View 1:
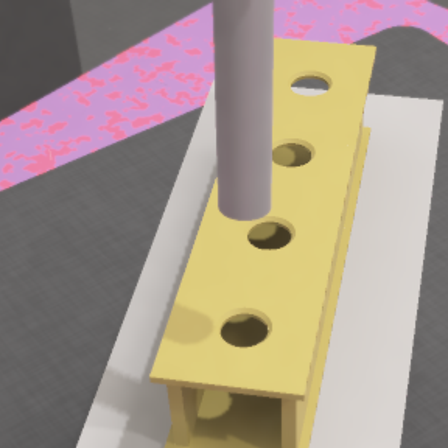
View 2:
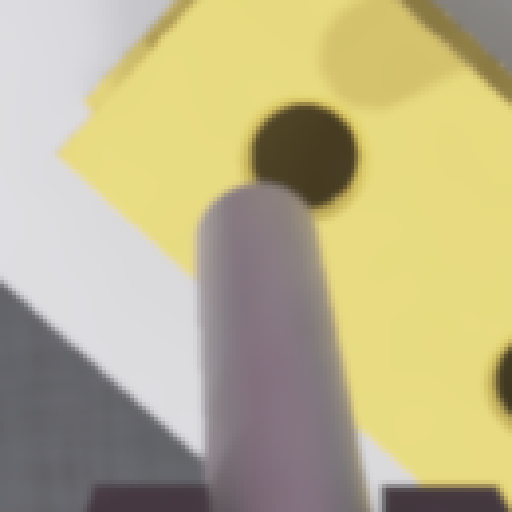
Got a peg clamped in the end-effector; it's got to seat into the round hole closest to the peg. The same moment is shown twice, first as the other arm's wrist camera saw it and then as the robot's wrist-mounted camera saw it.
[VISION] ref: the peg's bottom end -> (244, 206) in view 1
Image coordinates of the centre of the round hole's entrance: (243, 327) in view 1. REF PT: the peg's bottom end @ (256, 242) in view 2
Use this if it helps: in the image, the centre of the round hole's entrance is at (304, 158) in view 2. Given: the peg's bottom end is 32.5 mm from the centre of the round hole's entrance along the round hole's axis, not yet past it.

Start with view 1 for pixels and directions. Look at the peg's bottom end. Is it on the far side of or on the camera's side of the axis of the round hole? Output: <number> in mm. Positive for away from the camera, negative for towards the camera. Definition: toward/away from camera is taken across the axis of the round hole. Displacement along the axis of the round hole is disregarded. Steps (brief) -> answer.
View 1: tip at (244, 206), round hole at (243, 327)
View 2: tip at (256, 242), round hole at (304, 158)
Let g be the gap along the axis, d the offset away from view 1's camera, and s the offset to the right in view 1
s ≈ 1.2 mm
In view 1 it looks 21.2 mm out along the axis: 0.72 g + 0.7 d = 21.2
In view 2 it looks -3.2 mm across the axis (right is positive): 0.89 d - 0.46 s = -3.2
Solving: g = 32.3 mm, d = -3.0 mm
Answer: -3.0
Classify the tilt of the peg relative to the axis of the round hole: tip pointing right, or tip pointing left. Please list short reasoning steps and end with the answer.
Tip at (244, 206)
30 mm back along its center line: (243, 39)
If it were straight, that would be at (238, 48)
The difference has a component of 6.1 px right
At about 6.45 px/mm, that's 6.1 / 6.45 = 0.9 mm
Its back end leans asin(0.9 / 30) = 2° that way, so its tip points left
Answer: Left
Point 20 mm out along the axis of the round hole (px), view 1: (240, 250)
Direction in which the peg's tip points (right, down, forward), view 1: [-0.02, 0.70, 0.71]
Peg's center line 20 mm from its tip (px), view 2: (267, 335)
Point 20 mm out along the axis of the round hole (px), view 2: (301, 210)
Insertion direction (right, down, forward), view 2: [0.07, -0.25, 0.97]
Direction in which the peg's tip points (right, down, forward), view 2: [0.00, -0.32, 0.95]
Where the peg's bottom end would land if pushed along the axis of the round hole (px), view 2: (267, 153)
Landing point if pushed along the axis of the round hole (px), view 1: (250, 337)
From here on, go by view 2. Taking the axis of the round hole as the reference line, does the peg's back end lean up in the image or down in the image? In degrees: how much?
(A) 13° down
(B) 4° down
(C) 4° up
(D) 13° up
B
